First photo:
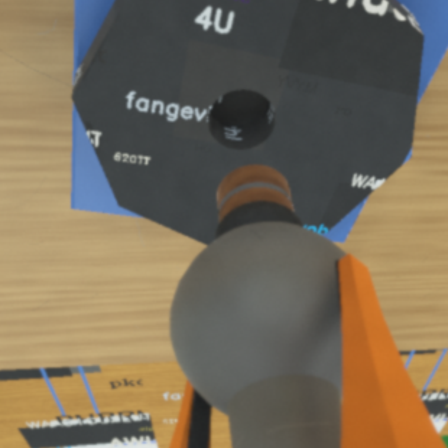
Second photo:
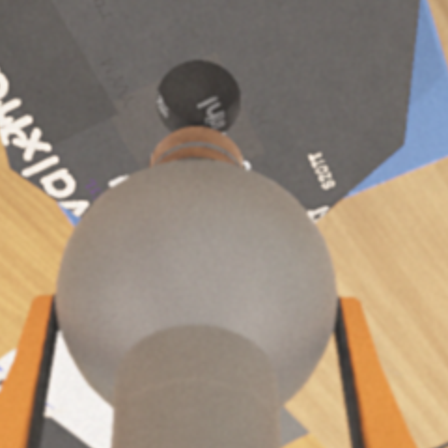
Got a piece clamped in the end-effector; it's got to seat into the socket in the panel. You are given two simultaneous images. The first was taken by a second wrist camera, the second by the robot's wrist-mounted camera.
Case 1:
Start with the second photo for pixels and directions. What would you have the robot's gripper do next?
It's lined up and straight, so slide it straight in.

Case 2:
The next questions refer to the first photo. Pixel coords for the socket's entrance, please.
(241, 121)

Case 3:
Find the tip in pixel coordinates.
(252, 192)

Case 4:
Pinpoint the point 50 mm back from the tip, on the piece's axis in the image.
(282, 390)

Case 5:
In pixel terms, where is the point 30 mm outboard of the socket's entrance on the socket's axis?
(253, 202)

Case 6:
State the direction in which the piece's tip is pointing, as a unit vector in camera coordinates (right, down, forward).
[-0.11, -0.80, 0.60]

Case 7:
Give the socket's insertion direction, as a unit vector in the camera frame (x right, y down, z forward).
[-0.11, -0.80, 0.60]

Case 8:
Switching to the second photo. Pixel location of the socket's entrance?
(198, 102)

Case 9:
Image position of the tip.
(196, 168)

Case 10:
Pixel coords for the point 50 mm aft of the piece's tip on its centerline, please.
(195, 370)

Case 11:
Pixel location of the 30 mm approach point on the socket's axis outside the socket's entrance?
(198, 176)

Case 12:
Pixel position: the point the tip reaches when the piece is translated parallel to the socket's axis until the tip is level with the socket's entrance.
(197, 102)

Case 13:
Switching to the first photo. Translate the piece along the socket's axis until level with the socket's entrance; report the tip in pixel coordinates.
(242, 120)
